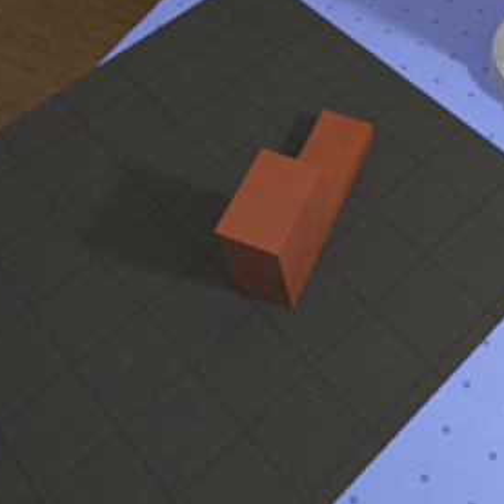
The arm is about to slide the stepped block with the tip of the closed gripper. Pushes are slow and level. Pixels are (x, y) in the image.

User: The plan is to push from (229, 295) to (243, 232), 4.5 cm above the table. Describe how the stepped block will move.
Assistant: It slides, and turns clockwise by about 10° (seen from above).
